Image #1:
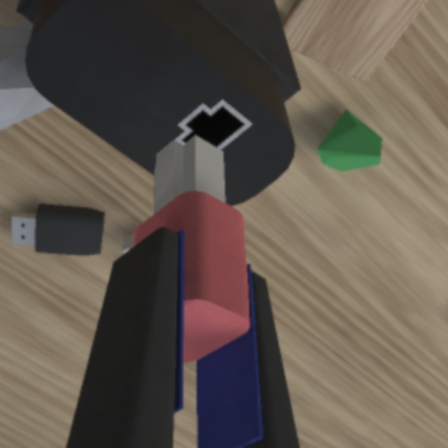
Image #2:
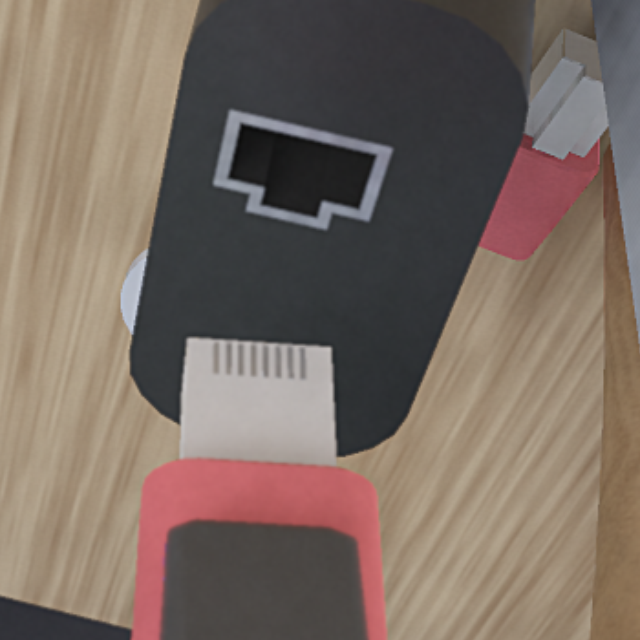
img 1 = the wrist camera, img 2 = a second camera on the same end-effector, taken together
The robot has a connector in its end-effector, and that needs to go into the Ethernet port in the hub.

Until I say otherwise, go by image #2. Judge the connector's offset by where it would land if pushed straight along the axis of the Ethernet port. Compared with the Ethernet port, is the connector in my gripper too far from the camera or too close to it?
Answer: It's too far from the camera.
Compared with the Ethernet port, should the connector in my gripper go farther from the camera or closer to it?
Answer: It should go closer to the camera.
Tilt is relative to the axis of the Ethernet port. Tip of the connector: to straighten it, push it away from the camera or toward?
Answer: Toward
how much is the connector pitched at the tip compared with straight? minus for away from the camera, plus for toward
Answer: -3.9°
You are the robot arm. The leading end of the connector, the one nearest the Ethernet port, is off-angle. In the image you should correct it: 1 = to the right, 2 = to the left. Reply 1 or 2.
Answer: 1
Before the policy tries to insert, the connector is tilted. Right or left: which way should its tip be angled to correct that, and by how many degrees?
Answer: Right, 8.2 degrees
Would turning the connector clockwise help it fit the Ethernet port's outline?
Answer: Yes.
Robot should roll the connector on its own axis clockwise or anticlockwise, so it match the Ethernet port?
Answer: clockwise
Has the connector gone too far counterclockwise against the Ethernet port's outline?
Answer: Yes
